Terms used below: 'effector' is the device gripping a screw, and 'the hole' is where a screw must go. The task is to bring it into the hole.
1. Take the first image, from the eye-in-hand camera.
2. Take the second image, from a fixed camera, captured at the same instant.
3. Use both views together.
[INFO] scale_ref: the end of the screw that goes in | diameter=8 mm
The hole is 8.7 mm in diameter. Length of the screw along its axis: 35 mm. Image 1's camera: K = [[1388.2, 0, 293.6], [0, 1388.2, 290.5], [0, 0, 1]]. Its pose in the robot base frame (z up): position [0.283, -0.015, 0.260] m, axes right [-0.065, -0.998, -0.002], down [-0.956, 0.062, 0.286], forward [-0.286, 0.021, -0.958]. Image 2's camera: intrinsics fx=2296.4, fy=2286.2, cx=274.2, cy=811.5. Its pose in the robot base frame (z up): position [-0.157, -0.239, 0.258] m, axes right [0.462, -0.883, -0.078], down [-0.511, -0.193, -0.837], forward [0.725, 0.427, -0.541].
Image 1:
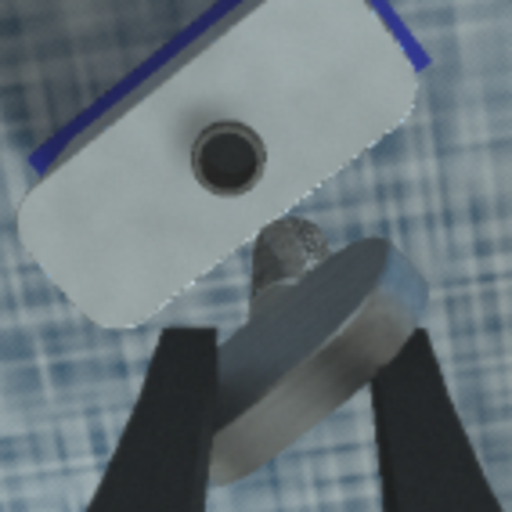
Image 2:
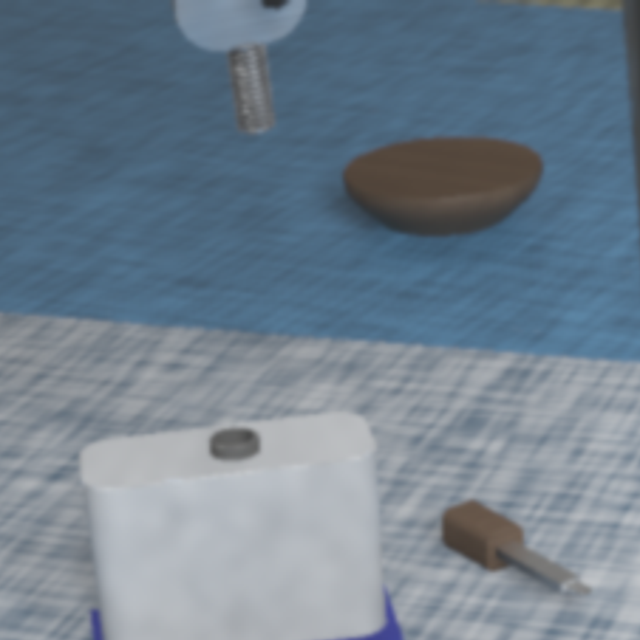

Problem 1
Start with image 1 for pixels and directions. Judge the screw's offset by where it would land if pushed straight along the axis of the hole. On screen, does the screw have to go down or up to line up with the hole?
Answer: Down
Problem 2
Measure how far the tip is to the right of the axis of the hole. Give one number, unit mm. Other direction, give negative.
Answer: 9.7
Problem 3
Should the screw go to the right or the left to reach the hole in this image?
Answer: The left
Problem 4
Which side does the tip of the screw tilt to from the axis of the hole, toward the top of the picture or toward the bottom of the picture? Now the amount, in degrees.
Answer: 5.2° up
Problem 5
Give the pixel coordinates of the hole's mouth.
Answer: [228, 161]
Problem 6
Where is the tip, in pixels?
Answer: [291, 251]
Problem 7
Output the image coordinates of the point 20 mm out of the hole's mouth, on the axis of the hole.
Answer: [221, 190]
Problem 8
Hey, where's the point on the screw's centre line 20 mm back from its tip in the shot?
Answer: [291, 330]
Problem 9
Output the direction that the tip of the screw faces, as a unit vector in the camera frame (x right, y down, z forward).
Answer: [0.00, -0.37, 0.93]
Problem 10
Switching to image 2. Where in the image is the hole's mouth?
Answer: [234, 436]
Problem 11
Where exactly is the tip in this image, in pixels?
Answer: [256, 126]
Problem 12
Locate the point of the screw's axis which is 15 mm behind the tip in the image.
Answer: [246, 53]
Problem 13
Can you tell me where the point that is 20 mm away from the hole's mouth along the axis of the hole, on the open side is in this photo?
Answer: [225, 350]
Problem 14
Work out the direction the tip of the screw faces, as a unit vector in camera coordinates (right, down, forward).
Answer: [0.12, 0.79, 0.60]
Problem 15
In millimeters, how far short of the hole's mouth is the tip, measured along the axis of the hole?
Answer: 67.4 mm
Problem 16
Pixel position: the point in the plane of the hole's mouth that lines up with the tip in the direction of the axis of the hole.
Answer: [281, 435]
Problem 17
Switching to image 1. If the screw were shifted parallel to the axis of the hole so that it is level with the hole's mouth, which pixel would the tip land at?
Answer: [293, 133]
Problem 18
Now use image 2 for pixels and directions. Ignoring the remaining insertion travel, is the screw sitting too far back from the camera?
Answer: No.
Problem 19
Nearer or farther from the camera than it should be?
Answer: nearer
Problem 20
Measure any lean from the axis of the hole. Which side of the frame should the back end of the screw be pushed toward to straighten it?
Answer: Right
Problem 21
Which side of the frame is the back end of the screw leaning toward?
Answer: Left
